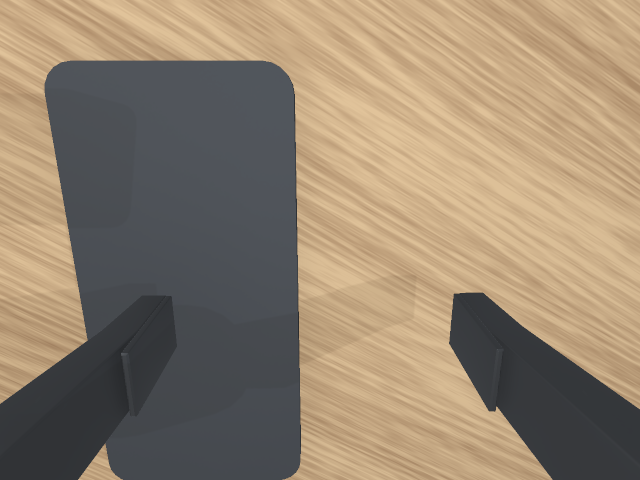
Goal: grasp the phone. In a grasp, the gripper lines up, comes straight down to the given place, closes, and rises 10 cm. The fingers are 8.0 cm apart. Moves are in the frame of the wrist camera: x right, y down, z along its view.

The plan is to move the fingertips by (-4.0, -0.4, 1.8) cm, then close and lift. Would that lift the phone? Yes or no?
Yes

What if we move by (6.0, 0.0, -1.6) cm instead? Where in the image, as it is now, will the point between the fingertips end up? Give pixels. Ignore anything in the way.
(549, 331)

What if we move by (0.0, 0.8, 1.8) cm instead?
(314, 334)

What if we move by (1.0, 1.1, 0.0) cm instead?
(349, 359)

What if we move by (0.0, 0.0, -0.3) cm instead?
(313, 321)

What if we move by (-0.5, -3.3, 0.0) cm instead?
(295, 205)

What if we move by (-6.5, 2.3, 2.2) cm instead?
(123, 375)
